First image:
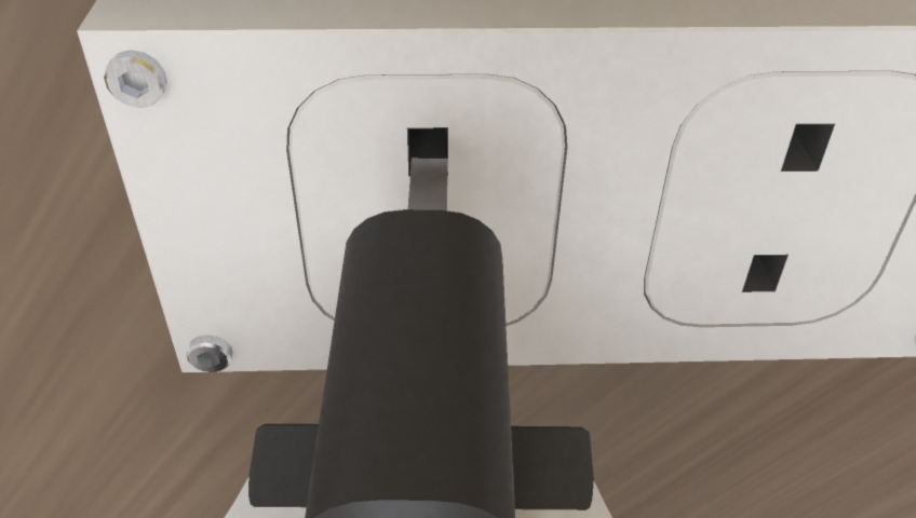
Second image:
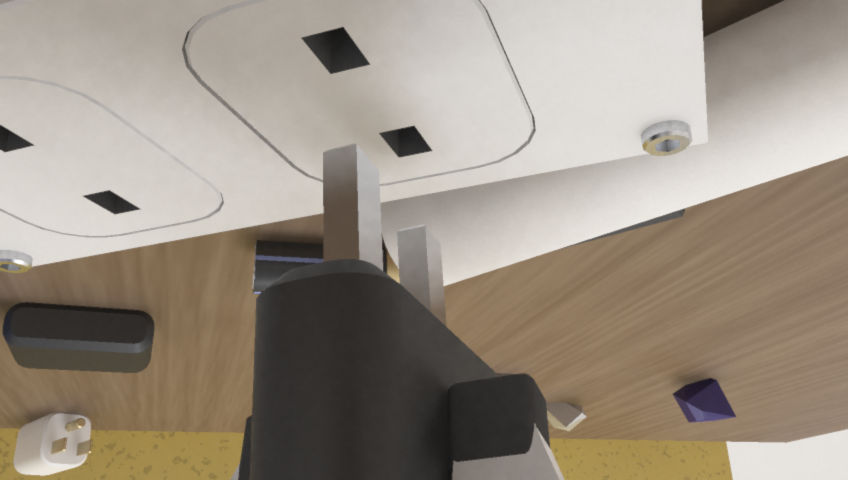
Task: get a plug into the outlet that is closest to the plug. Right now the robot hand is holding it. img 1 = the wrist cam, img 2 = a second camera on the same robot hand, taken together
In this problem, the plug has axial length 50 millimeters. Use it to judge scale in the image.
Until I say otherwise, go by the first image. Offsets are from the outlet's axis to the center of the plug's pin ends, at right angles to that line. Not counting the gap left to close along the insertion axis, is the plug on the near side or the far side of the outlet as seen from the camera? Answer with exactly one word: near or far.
near
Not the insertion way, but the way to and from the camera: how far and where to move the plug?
5 mm farther from the camera
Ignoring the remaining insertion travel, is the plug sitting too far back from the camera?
No.
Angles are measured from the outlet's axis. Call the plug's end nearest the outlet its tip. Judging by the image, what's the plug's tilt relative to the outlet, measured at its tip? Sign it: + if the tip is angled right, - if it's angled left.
2.5°
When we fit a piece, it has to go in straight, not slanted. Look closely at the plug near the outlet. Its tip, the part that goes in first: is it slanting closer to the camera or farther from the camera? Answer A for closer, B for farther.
A
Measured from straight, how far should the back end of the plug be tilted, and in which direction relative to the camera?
1.8°, toward the camera
